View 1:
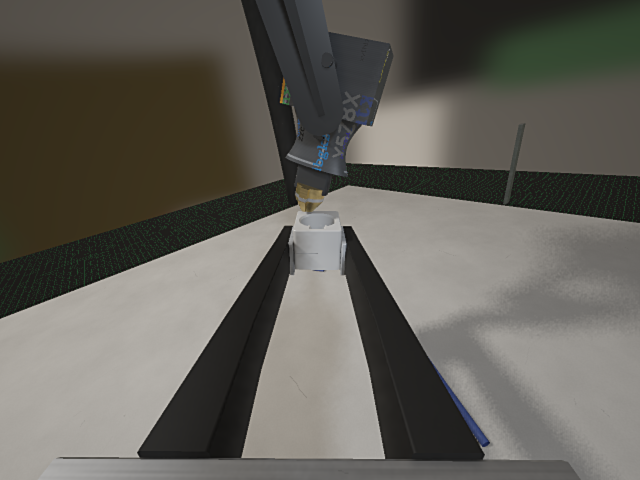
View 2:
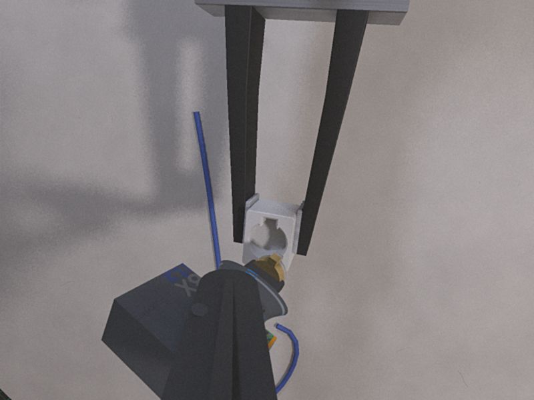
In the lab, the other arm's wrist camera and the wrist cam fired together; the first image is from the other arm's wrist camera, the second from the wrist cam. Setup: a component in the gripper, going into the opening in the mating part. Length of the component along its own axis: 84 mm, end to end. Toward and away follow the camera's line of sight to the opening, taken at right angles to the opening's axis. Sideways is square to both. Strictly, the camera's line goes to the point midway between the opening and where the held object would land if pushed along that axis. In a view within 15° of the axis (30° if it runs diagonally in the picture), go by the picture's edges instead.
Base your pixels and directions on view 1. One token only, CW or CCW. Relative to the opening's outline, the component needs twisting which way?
CCW
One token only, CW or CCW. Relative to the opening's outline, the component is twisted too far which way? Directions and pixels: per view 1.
CW
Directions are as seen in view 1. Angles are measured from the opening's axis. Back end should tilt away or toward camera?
away
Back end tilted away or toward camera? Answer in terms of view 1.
toward
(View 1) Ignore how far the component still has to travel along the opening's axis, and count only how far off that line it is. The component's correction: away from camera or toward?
Toward the camera.
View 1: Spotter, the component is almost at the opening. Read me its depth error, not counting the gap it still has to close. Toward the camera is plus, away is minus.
-11.6 mm
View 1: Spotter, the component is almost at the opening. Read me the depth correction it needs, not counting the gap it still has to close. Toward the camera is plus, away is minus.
+11.6 mm
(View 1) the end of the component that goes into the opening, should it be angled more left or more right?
right
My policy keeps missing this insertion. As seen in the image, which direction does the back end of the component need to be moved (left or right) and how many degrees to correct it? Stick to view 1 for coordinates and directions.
Left, 13 degrees
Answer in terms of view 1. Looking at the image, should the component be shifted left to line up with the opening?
No
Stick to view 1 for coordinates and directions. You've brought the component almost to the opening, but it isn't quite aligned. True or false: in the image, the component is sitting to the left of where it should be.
True
